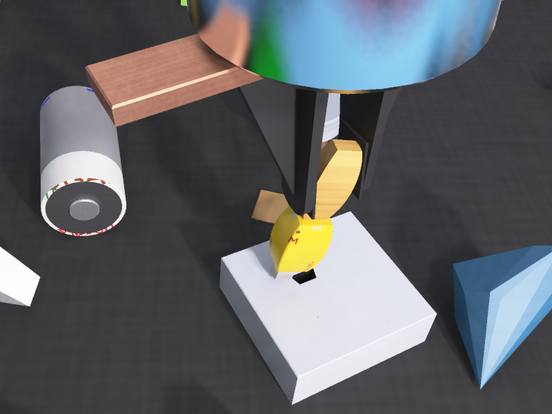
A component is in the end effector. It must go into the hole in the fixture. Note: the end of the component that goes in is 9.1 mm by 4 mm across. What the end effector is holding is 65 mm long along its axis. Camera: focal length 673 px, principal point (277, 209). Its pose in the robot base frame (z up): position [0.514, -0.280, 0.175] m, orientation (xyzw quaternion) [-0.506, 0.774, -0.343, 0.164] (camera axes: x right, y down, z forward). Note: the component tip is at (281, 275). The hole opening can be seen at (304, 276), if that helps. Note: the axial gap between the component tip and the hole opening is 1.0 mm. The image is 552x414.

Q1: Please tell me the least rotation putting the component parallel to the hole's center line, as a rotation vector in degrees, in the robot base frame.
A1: [-12, 4, 0]
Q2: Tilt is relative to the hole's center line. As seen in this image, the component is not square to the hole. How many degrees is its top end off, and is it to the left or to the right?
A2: 12 degrees, to the right
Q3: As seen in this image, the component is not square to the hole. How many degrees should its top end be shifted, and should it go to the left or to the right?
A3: 12 degrees, to the left
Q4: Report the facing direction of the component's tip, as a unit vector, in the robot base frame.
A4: [0.07, 0.21, -0.98]
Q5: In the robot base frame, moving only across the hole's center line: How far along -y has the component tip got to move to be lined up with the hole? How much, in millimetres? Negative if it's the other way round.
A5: 8.5
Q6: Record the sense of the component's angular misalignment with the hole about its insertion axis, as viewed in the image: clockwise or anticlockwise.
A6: clockwise
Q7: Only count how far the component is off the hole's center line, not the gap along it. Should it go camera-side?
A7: No.
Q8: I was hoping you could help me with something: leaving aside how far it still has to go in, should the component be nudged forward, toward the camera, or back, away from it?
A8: back
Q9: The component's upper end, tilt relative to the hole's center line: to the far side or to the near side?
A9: Far side
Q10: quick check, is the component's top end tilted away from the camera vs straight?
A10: yes
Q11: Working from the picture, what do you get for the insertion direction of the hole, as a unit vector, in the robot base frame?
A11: [0.00, 0.00, -1.00]
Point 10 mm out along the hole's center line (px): (308, 259)
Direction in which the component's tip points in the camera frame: [-0.31, 0.68, 0.66]
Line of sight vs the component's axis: 44°
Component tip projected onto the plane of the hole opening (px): (281, 277)
